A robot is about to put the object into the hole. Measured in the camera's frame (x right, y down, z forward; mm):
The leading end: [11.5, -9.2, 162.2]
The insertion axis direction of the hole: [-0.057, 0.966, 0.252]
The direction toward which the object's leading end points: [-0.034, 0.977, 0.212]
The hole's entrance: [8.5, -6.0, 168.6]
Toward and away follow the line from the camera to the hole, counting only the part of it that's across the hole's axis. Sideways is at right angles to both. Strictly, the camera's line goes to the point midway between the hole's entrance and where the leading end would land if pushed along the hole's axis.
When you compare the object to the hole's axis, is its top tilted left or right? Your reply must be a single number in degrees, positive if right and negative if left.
-1

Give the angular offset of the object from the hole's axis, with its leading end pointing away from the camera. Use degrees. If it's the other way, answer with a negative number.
-2

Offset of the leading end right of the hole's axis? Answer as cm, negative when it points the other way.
0.3

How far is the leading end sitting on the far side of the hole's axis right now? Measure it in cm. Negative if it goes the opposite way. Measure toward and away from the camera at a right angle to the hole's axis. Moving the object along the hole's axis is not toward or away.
-0.5
